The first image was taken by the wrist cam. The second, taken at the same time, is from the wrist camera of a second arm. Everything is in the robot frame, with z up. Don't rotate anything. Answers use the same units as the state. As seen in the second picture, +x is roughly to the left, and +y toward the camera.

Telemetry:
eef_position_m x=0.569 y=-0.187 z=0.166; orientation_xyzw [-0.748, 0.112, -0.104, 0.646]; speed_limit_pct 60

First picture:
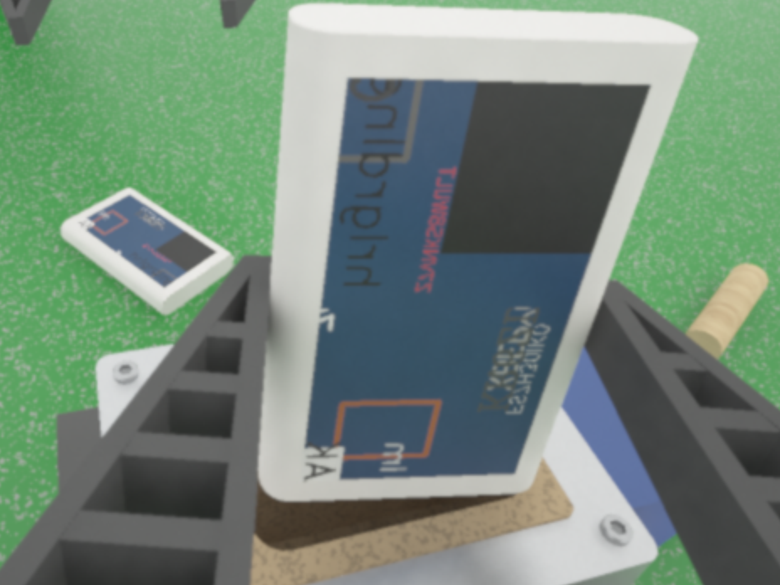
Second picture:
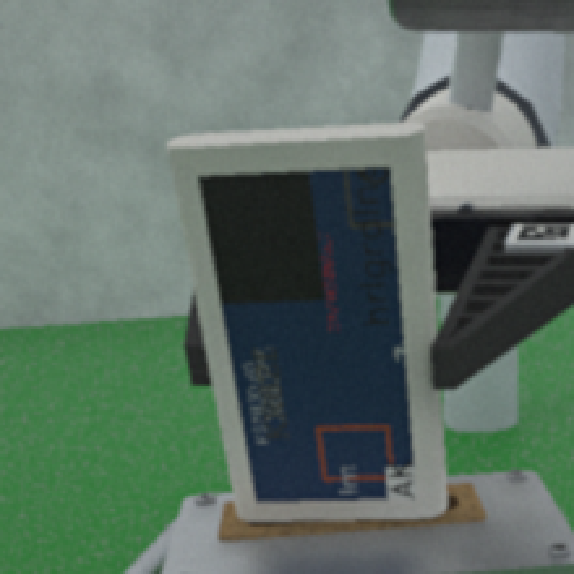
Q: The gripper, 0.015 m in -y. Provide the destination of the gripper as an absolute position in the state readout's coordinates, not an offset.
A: x=0.569 y=-0.202 z=0.166
